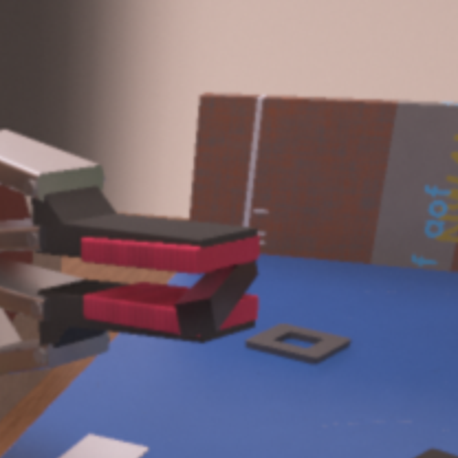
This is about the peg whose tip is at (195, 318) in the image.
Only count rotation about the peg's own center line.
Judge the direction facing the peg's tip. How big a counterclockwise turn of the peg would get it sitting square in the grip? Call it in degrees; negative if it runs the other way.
-11
